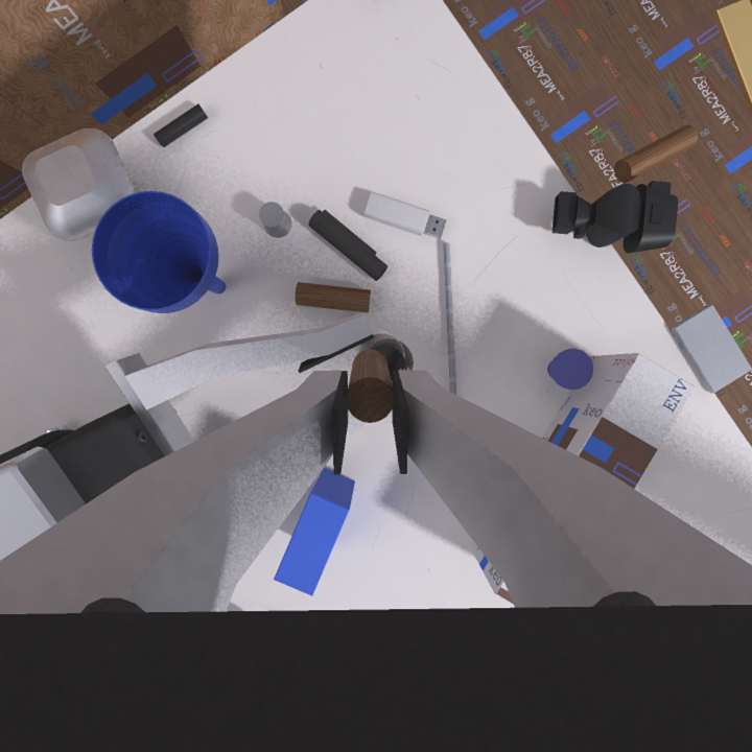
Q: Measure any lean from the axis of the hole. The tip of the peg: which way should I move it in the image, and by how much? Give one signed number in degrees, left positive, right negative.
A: 6.1°
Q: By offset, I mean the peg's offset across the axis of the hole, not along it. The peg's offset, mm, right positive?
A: -8.3 mm
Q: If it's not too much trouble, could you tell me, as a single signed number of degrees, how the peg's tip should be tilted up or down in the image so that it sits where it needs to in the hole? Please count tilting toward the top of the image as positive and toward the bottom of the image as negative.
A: -2.3°
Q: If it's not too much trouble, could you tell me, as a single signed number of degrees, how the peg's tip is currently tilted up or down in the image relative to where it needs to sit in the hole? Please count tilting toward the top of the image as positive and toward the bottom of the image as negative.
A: +2.3°
